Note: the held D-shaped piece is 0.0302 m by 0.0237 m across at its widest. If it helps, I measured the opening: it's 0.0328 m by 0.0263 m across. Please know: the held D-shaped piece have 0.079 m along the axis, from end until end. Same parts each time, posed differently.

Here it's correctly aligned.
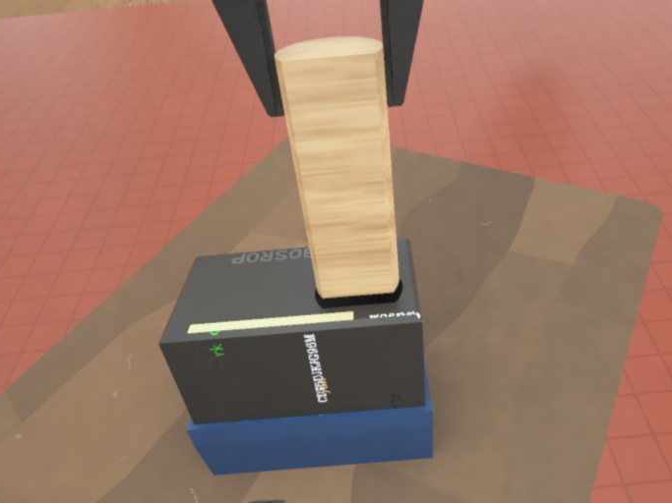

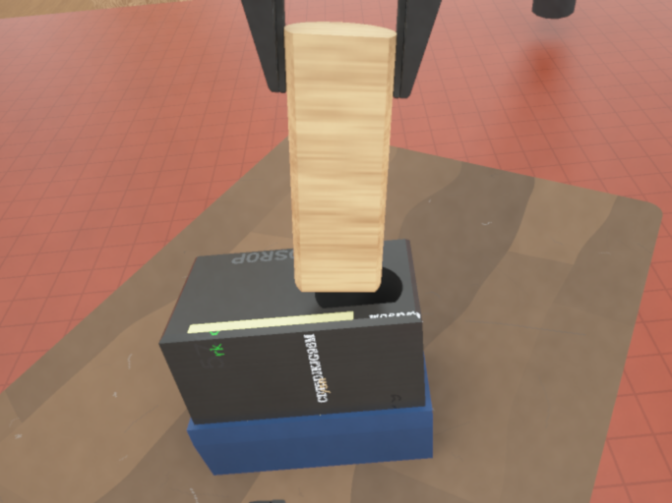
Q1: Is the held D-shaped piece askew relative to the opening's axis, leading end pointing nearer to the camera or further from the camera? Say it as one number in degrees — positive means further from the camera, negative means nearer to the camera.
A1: -2

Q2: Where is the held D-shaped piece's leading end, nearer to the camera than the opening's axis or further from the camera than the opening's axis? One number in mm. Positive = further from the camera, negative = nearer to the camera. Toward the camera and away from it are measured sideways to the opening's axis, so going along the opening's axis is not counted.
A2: -4.4
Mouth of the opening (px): (358, 289)
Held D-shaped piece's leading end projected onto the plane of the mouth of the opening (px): (341, 298)

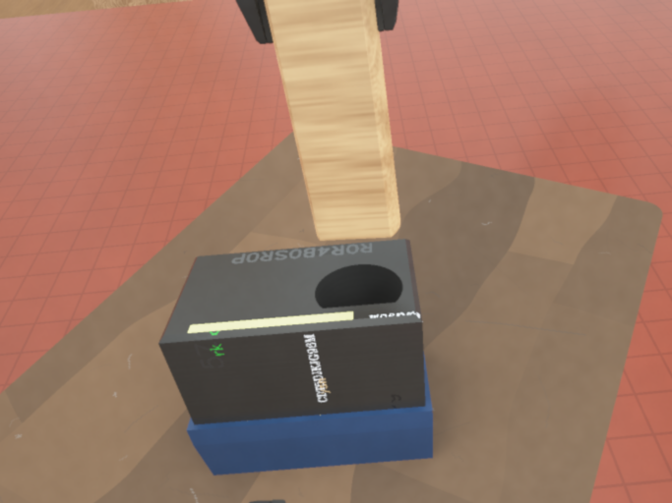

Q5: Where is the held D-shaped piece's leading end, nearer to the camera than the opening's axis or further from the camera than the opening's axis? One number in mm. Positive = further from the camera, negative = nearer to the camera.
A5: +7.0
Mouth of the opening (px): (358, 289)
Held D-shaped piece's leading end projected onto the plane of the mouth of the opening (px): (364, 277)

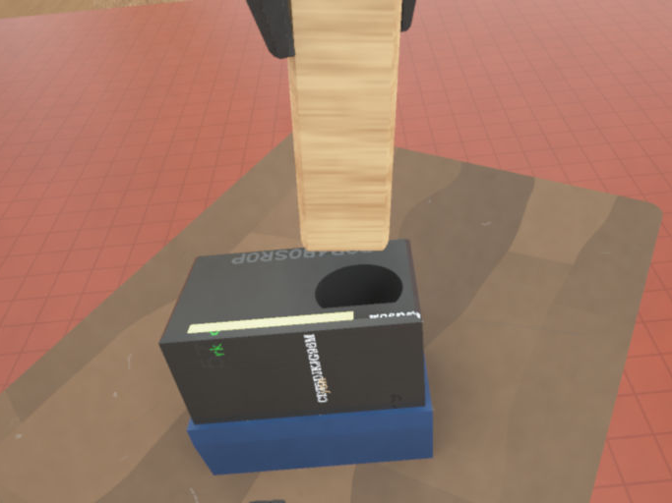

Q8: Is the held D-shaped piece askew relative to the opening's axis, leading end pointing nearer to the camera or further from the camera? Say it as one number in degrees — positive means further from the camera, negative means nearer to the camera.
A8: +5

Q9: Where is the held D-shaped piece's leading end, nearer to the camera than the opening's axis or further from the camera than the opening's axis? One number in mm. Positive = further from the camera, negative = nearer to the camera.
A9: +0.5
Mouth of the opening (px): (358, 289)
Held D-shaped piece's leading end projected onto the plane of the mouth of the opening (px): (352, 289)

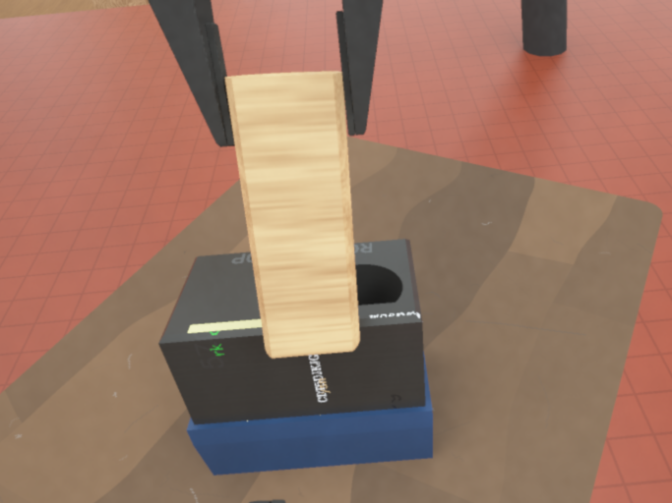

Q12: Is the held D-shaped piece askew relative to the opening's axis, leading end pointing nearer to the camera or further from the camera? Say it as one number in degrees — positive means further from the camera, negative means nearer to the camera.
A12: -12

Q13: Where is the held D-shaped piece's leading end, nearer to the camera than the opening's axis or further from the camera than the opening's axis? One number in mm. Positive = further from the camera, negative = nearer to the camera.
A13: -28.8
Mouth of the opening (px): (358, 289)
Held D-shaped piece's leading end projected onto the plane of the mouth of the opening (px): (314, 348)

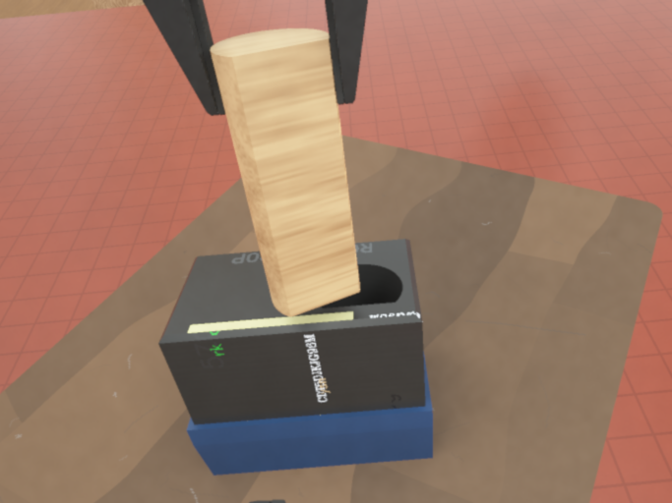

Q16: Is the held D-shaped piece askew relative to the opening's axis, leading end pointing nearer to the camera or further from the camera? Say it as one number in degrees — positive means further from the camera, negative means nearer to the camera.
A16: 0

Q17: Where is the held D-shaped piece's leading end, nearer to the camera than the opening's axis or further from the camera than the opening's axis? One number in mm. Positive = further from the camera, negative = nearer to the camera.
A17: -10.1
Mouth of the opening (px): (358, 289)
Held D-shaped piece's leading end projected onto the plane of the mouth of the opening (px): (320, 312)

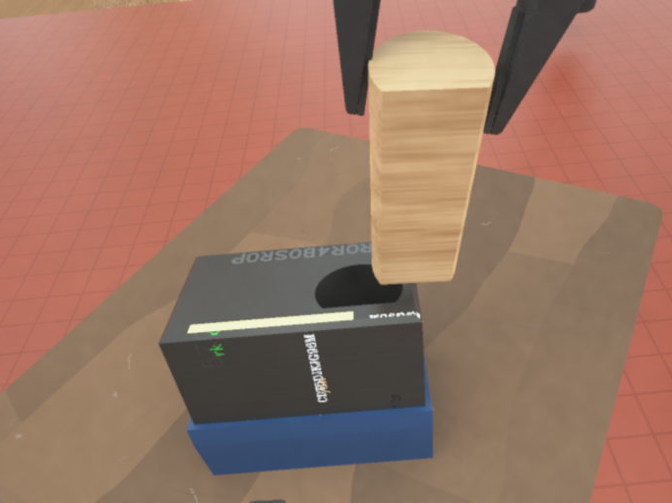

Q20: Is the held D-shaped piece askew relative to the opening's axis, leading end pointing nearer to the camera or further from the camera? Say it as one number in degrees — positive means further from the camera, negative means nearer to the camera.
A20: +20

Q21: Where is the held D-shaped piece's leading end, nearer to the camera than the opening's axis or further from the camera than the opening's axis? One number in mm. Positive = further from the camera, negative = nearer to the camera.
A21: +1.6
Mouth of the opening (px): (358, 289)
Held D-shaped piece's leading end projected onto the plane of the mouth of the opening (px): (414, 281)

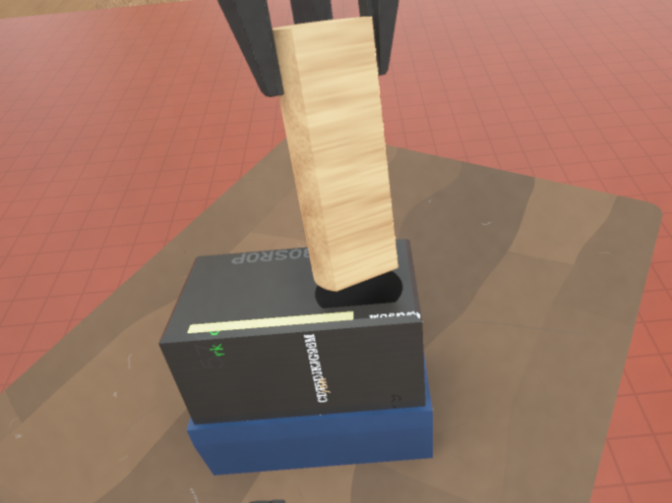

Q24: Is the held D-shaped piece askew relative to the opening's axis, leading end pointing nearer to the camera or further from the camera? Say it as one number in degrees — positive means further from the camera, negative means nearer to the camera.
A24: -8

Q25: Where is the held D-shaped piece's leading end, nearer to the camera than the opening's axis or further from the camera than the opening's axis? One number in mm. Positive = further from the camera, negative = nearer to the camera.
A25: -2.1
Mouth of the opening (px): (358, 289)
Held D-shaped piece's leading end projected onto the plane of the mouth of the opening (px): (358, 292)
